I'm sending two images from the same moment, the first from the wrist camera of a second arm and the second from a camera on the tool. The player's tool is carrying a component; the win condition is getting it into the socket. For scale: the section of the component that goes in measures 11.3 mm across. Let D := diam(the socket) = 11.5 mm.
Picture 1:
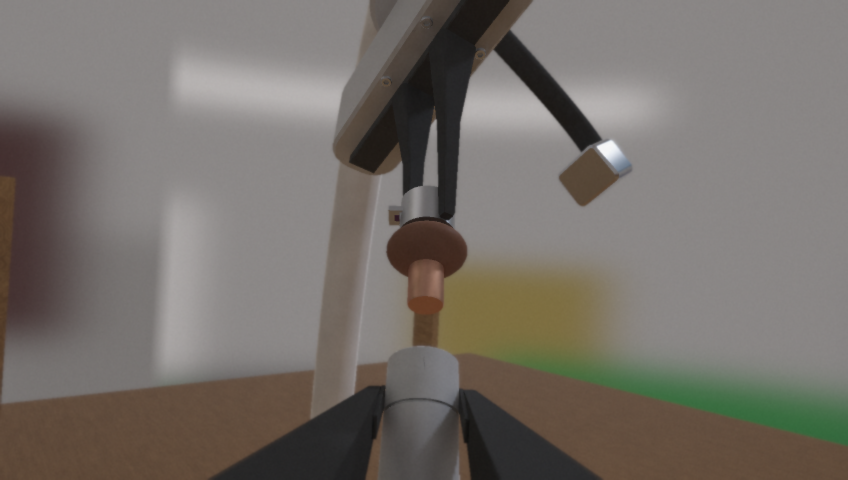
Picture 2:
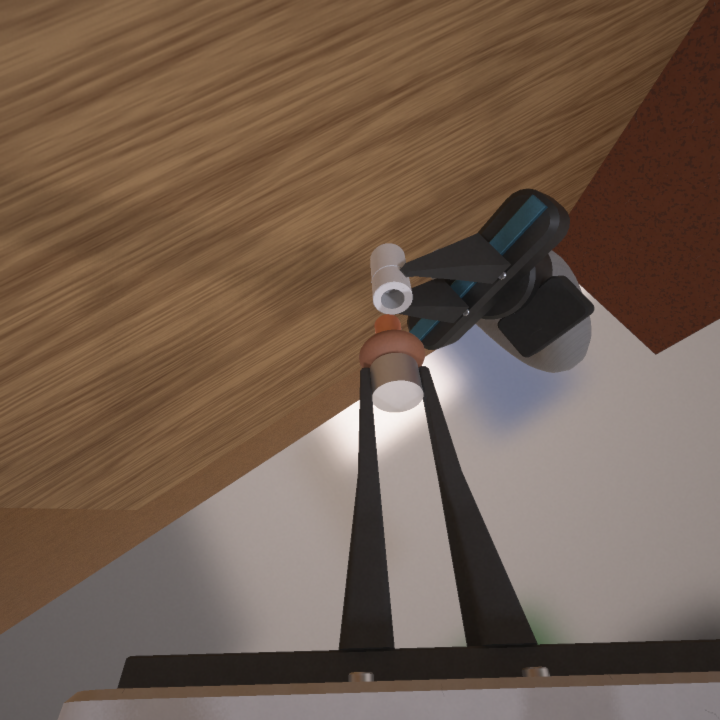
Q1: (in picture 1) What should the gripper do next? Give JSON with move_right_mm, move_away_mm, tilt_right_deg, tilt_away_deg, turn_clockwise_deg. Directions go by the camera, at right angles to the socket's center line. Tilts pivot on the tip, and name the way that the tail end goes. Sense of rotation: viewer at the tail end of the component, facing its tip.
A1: {"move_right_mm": 0.0, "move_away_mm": -4.9, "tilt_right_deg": 1, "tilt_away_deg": 2, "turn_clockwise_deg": 0}
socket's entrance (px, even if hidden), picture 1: (423, 363)
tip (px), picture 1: (425, 305)
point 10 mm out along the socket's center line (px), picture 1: (424, 331)
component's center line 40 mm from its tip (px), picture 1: (427, 206)
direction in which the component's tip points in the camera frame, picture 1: [-0.02, 0.79, -0.61]
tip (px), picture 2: (387, 323)
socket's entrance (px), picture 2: (392, 299)
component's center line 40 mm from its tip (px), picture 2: (397, 395)
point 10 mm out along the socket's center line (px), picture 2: (394, 311)
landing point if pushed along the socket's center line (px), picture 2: (384, 294)
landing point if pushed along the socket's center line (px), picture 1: (422, 371)

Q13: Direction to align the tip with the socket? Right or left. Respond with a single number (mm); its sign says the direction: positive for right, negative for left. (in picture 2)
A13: 3.8

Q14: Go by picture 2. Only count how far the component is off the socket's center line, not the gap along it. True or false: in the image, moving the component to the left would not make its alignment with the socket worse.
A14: False
